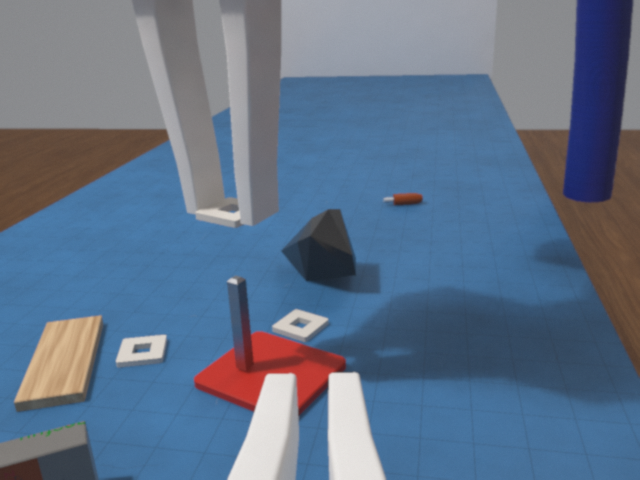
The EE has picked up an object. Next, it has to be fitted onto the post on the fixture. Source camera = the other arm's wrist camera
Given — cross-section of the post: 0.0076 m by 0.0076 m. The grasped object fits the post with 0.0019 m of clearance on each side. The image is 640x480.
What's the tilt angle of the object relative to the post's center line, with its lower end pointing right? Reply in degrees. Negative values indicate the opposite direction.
0

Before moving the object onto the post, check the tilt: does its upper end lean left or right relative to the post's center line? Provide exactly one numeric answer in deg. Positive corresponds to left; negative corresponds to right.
0

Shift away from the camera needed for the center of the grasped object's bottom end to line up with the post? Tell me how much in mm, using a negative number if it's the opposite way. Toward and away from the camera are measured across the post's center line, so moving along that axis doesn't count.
-0.5

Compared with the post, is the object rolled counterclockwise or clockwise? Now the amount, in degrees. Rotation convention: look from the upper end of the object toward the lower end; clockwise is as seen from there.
0°

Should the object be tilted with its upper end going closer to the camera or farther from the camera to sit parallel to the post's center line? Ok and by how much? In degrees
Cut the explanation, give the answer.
0°

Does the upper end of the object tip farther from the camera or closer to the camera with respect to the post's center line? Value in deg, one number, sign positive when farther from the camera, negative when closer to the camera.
0
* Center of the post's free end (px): [236, 277]
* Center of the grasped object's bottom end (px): [232, 215]
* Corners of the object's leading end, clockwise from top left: [195, 219], [229, 203], [269, 211], [236, 228]
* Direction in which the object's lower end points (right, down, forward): [0.03, 0.92, 0.38]
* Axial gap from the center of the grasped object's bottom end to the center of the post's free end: 36.6 mm
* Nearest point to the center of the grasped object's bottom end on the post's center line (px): [229, 216]
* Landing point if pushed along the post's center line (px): [238, 276]
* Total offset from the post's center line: 1.7 mm
